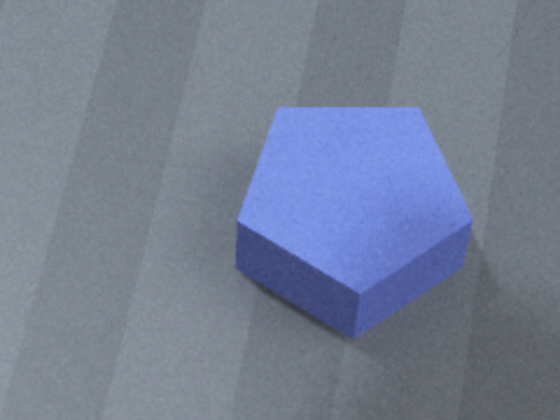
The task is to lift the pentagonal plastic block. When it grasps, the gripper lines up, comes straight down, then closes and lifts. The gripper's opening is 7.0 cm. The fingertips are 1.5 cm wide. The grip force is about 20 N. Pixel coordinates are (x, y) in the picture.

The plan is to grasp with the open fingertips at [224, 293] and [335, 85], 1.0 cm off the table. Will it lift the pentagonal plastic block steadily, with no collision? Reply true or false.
true
